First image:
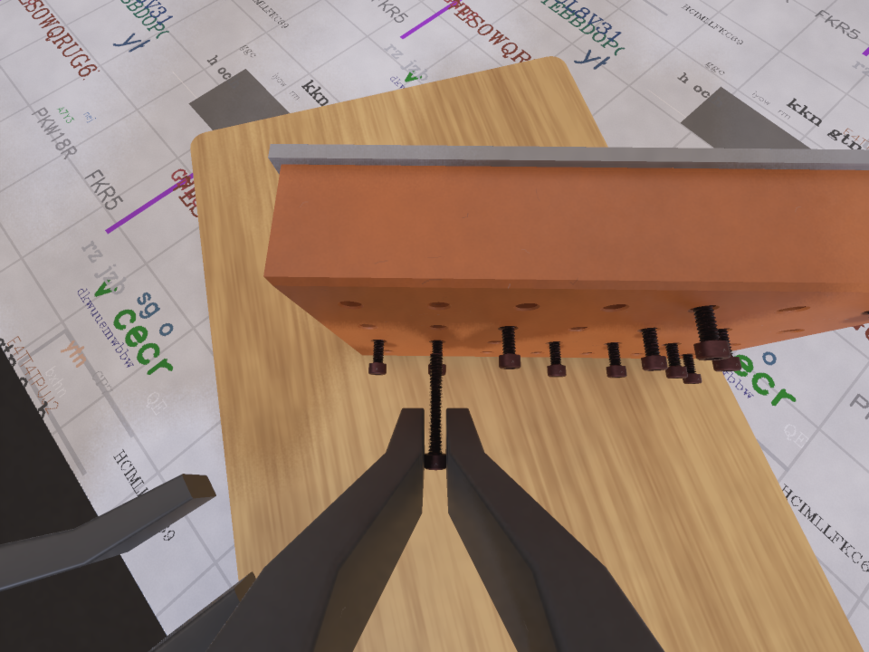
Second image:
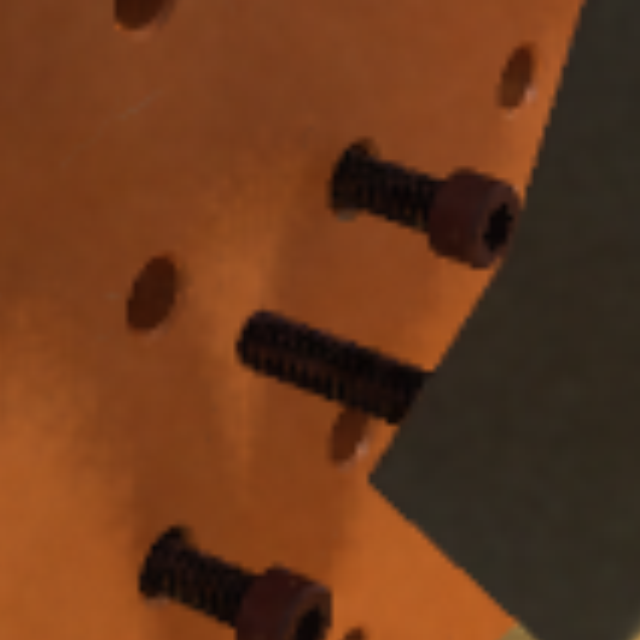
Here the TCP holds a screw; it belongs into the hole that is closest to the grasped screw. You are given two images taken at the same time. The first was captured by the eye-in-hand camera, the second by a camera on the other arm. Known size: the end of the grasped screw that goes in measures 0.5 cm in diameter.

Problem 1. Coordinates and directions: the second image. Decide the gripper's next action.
It's lined up and straight, so push it straight in.
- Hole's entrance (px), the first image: (437, 327)
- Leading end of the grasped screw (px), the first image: (436, 354)
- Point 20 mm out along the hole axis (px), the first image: (437, 382)
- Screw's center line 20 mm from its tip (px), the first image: (435, 411)
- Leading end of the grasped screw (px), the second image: (254, 338)
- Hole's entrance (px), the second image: (158, 297)
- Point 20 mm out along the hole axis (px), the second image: (364, 375)
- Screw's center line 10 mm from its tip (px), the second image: (359, 378)
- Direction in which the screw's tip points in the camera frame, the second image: [-0.81, -0.29, 0.51]
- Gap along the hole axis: 9.9 mm
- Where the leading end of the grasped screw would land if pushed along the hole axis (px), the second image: (154, 300)
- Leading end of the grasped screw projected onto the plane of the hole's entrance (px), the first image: (436, 327)
